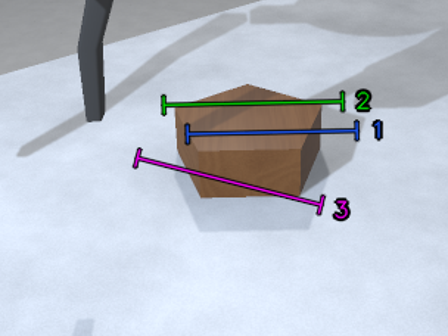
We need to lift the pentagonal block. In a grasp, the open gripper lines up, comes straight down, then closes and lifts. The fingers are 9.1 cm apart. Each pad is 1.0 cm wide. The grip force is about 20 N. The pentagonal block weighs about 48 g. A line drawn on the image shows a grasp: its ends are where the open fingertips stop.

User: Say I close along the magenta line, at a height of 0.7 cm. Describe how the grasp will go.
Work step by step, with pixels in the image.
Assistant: Open fingertips: (137, 158) and (321, 204)
Way in: clear.
The fingers overlap it by 1.6 cm from their tips.
They meet a corner or a slope.
That's too steep for friction to hold.
Answer: It slips out as the fingers close.
